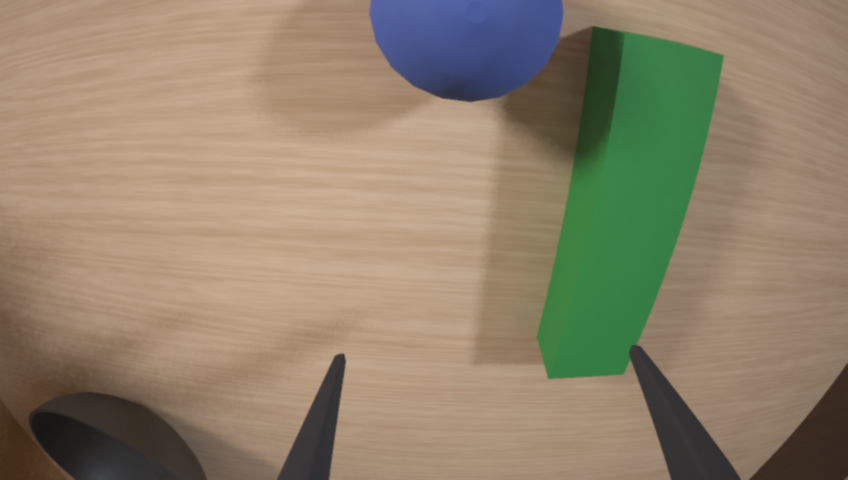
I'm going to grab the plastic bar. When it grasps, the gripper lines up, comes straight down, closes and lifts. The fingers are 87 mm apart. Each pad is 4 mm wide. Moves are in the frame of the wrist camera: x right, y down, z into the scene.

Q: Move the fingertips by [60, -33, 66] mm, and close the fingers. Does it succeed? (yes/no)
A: yes
